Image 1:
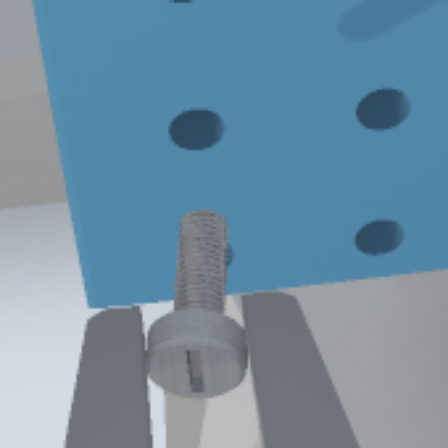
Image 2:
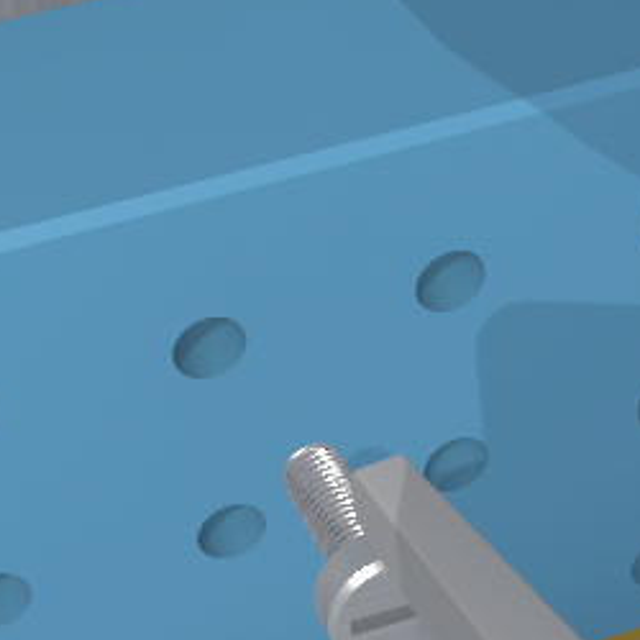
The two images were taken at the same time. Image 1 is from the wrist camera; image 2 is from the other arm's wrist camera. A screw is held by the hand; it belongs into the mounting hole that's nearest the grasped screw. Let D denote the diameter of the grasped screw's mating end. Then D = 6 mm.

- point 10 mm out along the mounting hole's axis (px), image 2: (241, 412)
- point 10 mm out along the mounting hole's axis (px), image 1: (203, 182)
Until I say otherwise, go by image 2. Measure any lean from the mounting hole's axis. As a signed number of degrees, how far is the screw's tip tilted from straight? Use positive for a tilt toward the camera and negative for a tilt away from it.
-8°
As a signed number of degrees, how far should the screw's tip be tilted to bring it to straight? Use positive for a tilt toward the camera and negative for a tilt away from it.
+8°
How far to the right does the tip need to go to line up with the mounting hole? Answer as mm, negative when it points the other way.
-3.3
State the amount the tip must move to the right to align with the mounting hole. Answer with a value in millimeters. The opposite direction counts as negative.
-3.3
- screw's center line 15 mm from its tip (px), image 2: (366, 564)
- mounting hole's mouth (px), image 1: (197, 129)
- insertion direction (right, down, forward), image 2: [-0.35, -0.60, 0.72]
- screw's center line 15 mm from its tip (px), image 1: (198, 321)
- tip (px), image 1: (204, 224)
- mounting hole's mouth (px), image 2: (209, 348)
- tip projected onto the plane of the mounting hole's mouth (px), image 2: (241, 334)
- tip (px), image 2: (312, 469)
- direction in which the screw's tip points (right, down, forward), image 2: [-0.33, -0.49, 0.81]
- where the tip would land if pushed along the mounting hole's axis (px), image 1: (190, 111)
